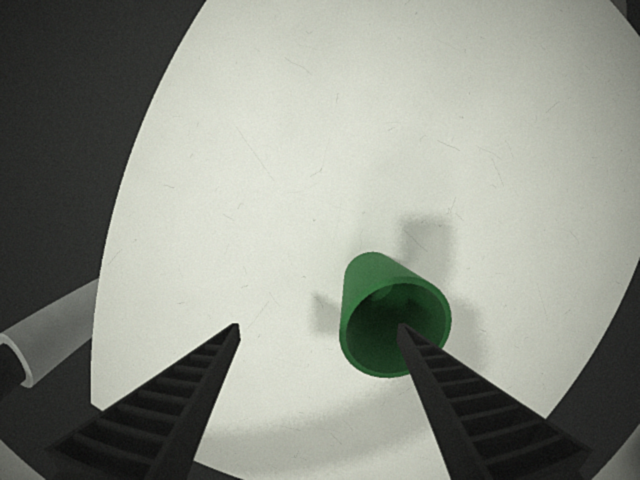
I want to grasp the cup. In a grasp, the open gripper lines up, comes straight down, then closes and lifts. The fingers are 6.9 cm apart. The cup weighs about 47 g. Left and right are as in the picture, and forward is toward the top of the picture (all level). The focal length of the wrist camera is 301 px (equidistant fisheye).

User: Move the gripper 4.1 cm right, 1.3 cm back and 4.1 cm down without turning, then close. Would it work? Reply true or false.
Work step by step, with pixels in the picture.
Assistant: Open fingertips: (330, 318) and (444, 313)
Their height above the table: 6.7 cm
Way in: clear.
The fingers overlap it by 2.0 cm from their tips.
Width at the pads: 6.1 cm
Once gripped, the pads press on it head-on.
Weight: about 47 g
Center of mass: (381, 299), 0.2 cm horizontally from the middle of where it's gripped
The pads can hold that.
Answer: true
